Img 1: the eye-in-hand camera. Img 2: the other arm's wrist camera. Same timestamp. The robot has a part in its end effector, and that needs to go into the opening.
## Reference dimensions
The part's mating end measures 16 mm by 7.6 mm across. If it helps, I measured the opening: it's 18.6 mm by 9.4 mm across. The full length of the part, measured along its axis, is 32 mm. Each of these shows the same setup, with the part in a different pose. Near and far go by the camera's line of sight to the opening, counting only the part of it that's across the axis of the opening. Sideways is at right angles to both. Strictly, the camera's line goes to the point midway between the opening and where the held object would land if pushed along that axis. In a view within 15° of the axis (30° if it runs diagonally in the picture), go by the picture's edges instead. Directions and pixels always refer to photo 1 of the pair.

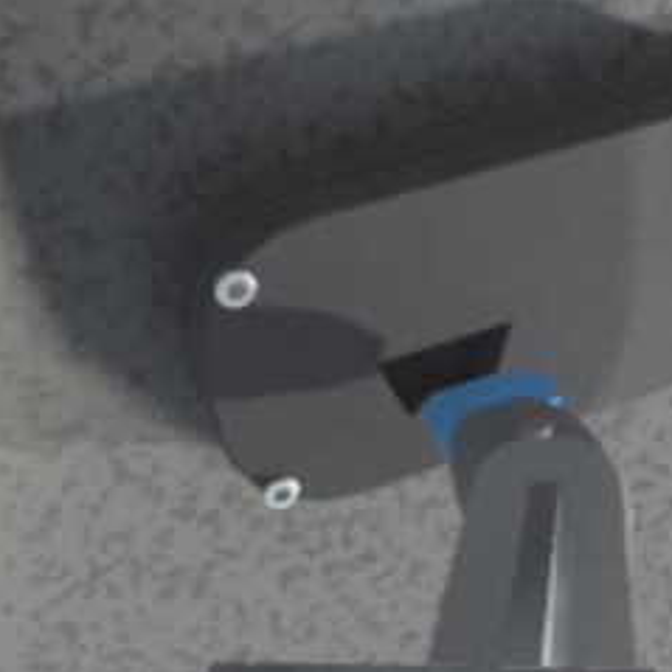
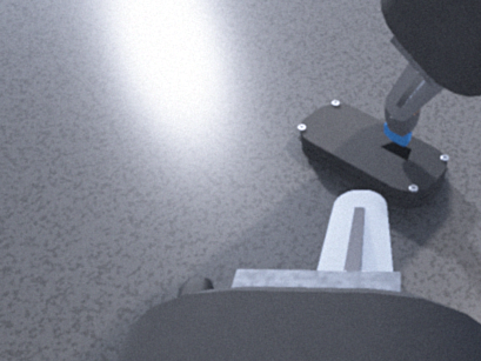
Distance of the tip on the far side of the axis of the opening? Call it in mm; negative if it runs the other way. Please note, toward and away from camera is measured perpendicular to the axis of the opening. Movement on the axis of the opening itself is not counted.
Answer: 0.0

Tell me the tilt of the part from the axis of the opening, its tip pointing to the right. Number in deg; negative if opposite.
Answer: 0.0
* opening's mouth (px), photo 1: (448, 373)

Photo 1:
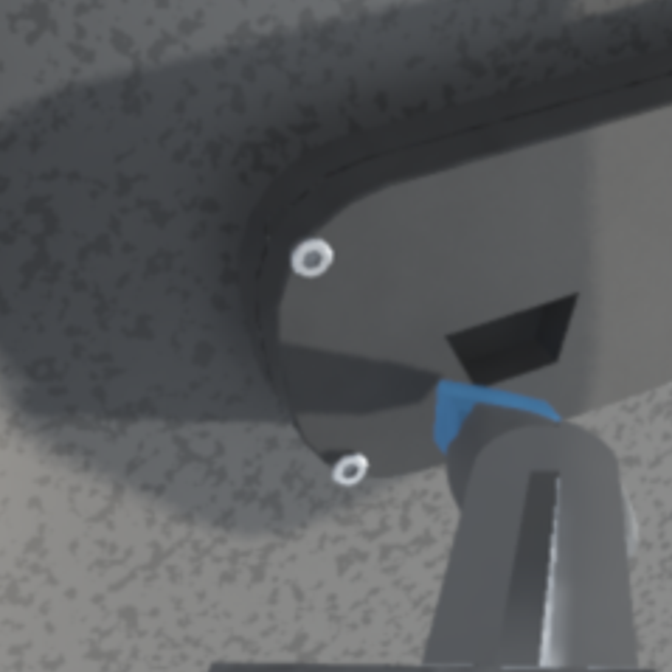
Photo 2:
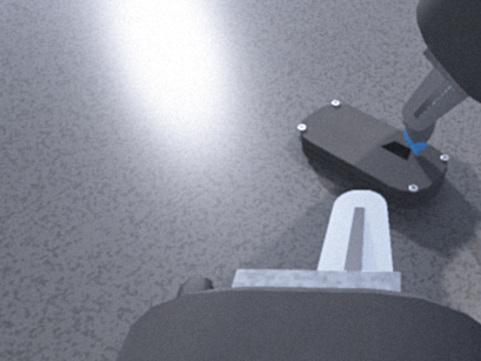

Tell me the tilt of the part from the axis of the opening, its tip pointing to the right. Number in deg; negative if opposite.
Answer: 1.4
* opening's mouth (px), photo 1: (515, 345)

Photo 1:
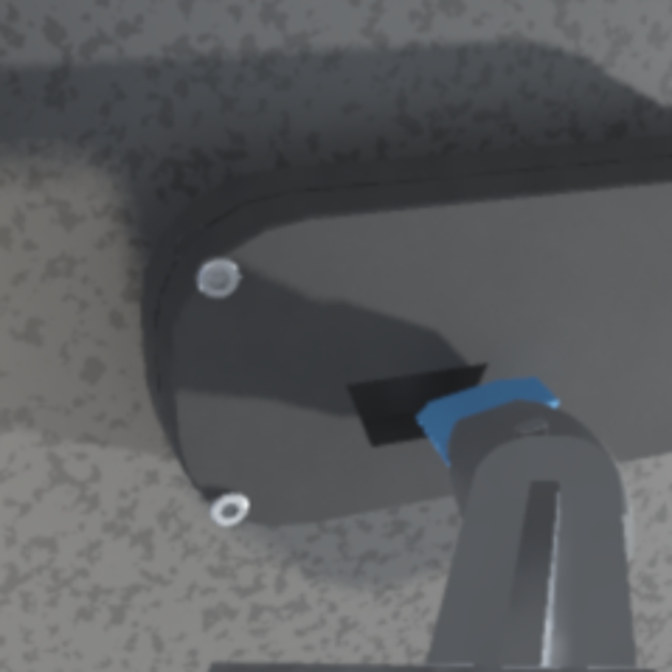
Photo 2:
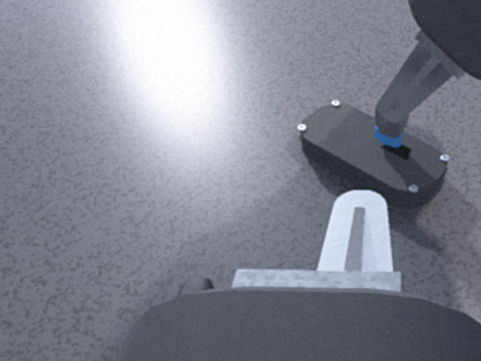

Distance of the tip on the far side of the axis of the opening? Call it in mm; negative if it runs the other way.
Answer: 3.5

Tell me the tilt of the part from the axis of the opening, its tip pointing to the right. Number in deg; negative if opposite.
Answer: -0.6
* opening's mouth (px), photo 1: (417, 407)
